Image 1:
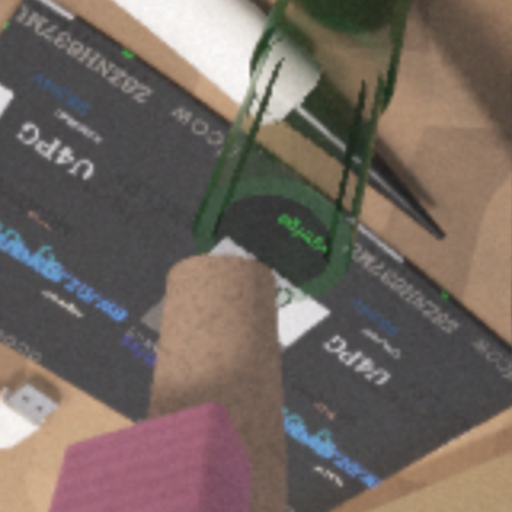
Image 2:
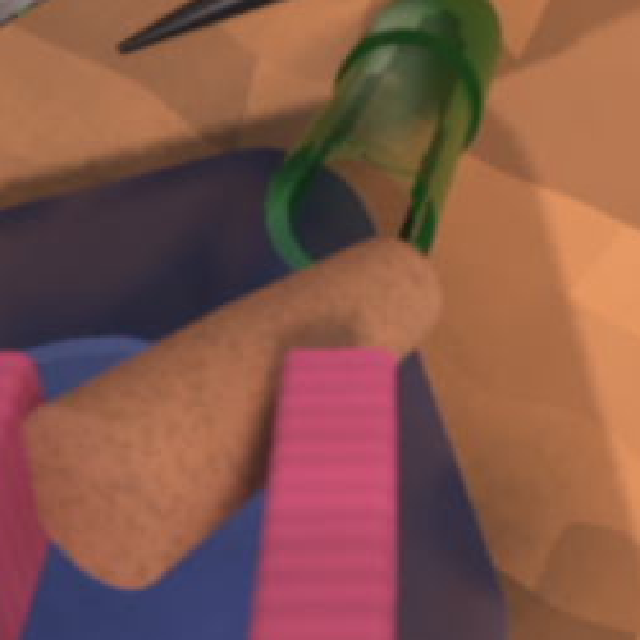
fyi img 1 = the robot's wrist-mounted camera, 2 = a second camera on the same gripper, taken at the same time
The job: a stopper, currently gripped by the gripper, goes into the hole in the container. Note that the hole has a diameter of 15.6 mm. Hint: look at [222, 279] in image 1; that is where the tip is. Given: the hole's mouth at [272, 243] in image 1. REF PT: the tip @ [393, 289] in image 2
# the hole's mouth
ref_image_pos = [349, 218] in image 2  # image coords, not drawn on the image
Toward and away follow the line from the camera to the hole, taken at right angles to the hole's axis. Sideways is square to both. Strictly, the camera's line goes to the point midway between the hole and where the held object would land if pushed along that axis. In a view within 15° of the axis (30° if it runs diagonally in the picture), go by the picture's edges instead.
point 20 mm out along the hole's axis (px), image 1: [242, 346]
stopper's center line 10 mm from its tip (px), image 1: [218, 360]
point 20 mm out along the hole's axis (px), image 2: [312, 293]
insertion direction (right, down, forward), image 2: [0.10, -0.41, 0.90]
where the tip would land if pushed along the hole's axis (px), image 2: [416, 224]
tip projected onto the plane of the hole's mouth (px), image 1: [251, 193]
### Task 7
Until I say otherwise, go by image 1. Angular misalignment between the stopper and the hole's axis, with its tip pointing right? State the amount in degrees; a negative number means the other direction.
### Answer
-13
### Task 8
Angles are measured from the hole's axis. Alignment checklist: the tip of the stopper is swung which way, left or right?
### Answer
left
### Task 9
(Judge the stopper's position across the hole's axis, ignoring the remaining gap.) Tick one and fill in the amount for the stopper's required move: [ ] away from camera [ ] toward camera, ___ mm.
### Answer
Away from camera, 6.9 mm
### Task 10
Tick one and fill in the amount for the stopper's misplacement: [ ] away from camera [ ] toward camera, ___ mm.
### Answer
Toward camera, 6.9 mm
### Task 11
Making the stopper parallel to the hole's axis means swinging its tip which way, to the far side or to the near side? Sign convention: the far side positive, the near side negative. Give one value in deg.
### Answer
20
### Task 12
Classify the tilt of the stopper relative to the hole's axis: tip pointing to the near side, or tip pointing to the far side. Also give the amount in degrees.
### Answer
20° to the near side
